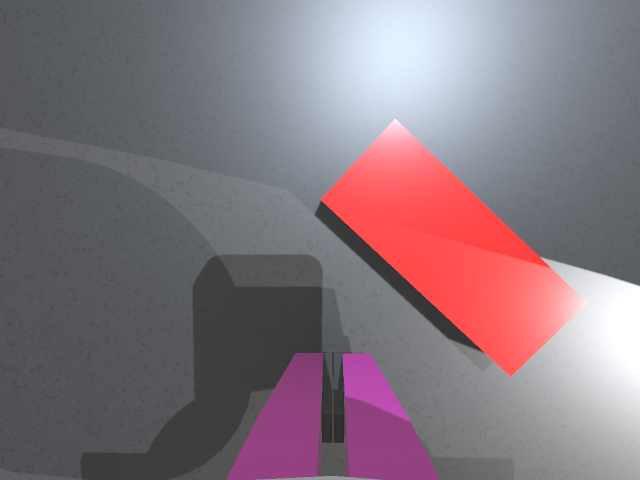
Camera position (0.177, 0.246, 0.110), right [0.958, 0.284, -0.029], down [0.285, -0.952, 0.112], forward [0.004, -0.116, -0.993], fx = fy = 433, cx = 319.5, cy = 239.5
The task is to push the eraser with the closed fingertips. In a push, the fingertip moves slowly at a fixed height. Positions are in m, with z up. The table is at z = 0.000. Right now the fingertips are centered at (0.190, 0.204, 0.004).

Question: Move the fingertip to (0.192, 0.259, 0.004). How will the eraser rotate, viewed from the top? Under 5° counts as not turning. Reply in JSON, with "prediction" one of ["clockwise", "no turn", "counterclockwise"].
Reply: {"prediction": "clockwise"}

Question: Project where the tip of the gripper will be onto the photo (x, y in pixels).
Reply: (409, 158)

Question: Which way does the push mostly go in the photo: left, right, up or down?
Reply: up

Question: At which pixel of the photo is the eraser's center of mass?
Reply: (447, 247)
